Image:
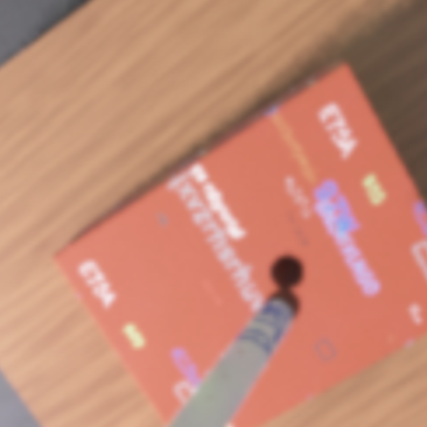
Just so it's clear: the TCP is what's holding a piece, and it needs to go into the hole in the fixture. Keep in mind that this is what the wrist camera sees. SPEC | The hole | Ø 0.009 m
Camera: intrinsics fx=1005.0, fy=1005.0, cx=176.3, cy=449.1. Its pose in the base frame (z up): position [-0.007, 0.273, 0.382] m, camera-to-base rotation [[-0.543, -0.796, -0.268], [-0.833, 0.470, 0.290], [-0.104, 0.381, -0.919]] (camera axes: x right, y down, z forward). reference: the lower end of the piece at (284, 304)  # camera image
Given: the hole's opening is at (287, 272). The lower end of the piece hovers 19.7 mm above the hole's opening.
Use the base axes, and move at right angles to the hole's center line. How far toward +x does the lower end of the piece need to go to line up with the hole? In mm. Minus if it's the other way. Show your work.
Move to the right ≈ 0.5 mm, along [-0.55, -0.84, 0.00]
Move toward the bottom of the picture ≈ -3.2 mm, along [-0.84, 0.55, 0.00]
x: 0.5 × -0.55 + -3.2 × -0.84 = 2.4 mm
=> 2.4
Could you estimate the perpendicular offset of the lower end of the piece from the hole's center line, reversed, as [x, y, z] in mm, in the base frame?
[2.4, -2.1, 0.0]
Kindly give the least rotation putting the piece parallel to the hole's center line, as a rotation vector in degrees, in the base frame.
[9, -5, 0]
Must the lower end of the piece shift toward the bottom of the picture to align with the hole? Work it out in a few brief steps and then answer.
Leading end at (284, 304), hole at (287, 272)
Gap along the axis ≈ 19.7 mm
Pushed straight in, it lands at (284, 284)
Its miss has a component of 12.6 px toward the bottom of the picture
Scale that way ≈ 3.97 px/mm
Offset = 12.6 / 3.97 = 3.2 mm
=> No
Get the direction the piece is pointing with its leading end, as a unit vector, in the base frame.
[-0.08, -0.15, -0.99]
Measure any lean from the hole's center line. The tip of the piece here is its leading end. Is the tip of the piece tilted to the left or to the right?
The tip is tilted to the right.
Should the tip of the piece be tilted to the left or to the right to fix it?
The tip should be tilted to the left.
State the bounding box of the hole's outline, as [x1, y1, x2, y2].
[269, 254, 305, 289]
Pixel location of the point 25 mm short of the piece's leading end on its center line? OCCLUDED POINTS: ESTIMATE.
(263, 334)
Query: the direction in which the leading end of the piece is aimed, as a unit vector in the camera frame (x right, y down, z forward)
[0.27, -0.38, 0.88]
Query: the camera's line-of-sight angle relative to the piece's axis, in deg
18
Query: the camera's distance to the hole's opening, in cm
25.5 cm
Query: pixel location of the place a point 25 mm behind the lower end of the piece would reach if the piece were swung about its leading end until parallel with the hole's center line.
(283, 333)
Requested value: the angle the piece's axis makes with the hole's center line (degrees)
10
